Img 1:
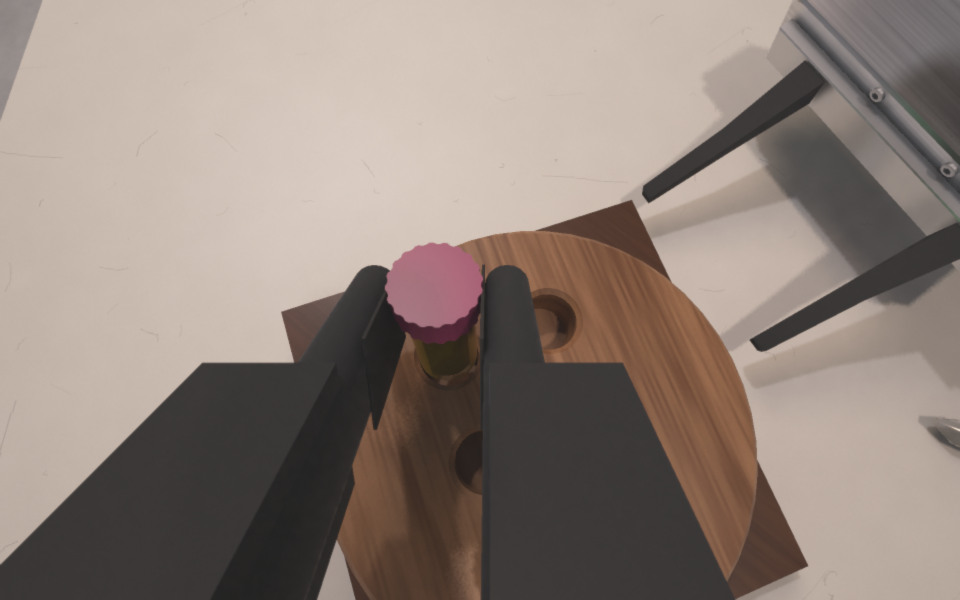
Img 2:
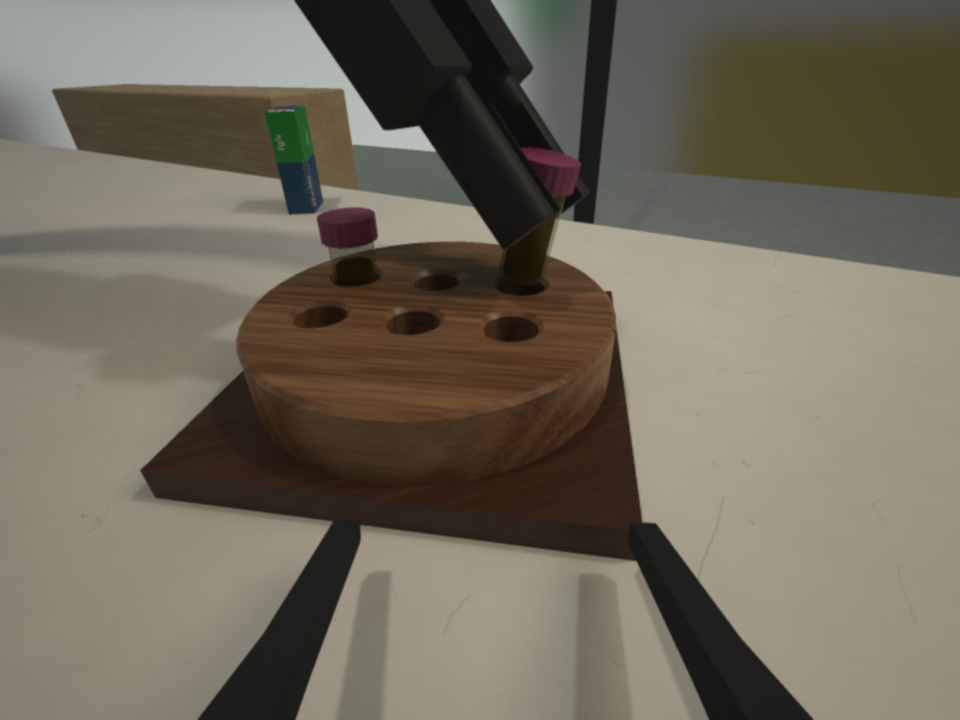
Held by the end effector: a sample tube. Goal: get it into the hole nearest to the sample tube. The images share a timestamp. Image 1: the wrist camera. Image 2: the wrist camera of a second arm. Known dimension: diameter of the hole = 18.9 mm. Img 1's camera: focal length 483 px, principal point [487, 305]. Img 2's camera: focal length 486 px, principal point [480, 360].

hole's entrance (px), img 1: [449, 355]
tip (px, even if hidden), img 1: [448, 354]
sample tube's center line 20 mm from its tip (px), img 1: [443, 327]
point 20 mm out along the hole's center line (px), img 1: [446, 342]
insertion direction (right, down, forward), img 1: [-0.04, 0.27, 0.96]
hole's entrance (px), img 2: [520, 283]
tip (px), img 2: [520, 276]
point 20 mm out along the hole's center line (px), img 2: [522, 234]
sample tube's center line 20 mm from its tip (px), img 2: [532, 227]
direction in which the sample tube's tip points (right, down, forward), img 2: [-0.16, 0.80, 0.58]
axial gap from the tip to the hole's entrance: 3.1 mm
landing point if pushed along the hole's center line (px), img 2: [520, 283]
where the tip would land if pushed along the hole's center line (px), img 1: [448, 355]
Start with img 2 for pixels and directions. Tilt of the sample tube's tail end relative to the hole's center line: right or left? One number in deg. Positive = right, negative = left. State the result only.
11
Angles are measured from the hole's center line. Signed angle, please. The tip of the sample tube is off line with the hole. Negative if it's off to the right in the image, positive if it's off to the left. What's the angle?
11°
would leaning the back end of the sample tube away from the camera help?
yes
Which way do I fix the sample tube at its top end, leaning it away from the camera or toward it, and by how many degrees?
Away from the camera, 2°
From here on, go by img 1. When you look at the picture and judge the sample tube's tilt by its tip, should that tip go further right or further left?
The tip should go further left.
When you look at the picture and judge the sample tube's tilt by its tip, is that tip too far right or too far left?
The tip is too far right.
